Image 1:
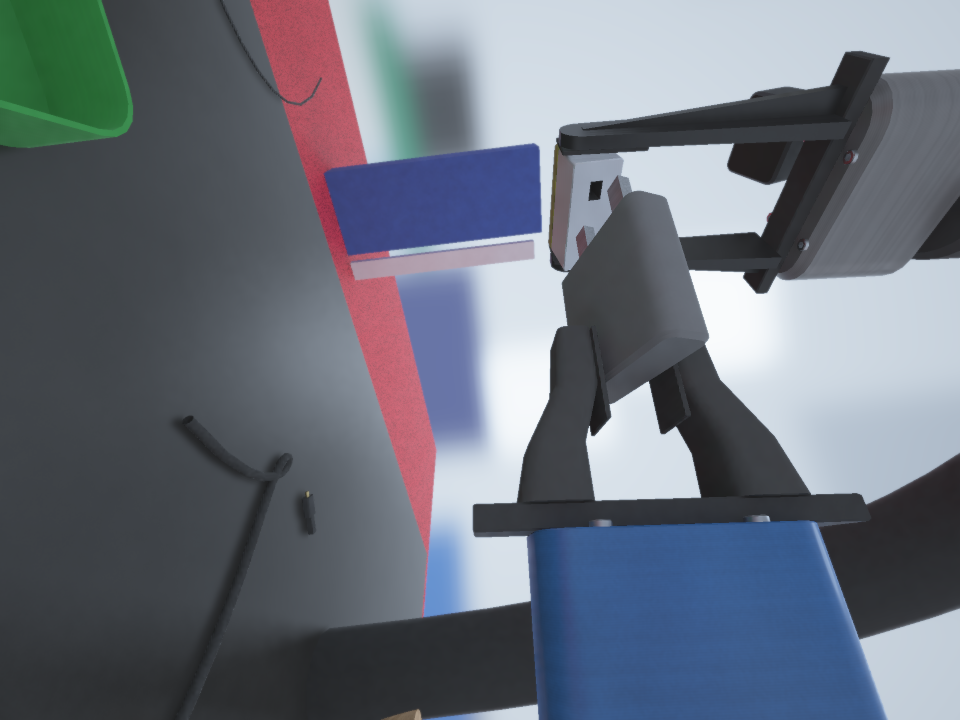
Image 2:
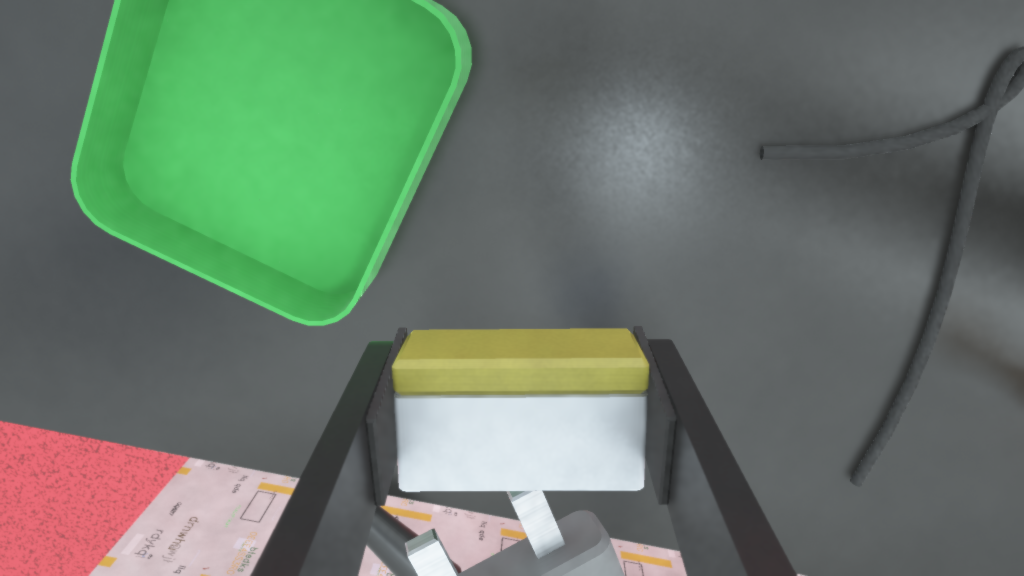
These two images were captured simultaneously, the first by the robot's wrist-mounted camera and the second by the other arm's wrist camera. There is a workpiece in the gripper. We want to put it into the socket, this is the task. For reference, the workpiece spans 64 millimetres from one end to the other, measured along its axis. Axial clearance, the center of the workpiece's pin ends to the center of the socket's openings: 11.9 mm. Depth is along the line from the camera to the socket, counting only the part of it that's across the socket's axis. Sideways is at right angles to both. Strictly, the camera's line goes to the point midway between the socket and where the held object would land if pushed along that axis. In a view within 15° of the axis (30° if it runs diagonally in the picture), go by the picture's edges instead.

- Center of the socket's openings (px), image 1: [591, 219]
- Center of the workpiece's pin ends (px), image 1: [599, 208]
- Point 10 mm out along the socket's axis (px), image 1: [601, 231]
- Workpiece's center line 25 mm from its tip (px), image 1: [611, 265]
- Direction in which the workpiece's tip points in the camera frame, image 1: [-0.03, -0.90, 0.45]
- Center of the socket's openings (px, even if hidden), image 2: [521, 465]
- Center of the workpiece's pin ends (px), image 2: [472, 513]
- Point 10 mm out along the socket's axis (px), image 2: [521, 512]
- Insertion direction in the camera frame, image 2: [-0.01, -0.97, -0.25]
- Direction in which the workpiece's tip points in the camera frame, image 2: [-0.34, -0.86, -0.38]
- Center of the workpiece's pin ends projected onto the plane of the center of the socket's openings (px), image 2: [470, 458]
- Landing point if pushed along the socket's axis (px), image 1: [587, 195]
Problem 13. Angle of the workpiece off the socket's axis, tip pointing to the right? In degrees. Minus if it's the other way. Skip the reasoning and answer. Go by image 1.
19.7
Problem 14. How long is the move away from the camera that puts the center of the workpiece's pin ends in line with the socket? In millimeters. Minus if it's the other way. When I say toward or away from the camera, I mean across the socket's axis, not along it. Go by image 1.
9.0
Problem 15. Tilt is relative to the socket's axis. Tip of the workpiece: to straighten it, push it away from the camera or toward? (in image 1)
Away
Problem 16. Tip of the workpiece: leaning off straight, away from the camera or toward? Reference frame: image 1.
Toward
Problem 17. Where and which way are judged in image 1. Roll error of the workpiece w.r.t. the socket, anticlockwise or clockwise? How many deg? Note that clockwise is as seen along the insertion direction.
16.8° clockwise
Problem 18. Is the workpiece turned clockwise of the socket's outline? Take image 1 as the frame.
Yes.
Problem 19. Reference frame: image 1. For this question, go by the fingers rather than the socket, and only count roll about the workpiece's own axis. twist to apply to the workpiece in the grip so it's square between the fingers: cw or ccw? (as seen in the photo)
ccw
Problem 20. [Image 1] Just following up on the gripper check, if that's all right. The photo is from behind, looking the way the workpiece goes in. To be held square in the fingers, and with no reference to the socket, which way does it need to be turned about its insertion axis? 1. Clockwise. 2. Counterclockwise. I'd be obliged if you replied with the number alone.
2
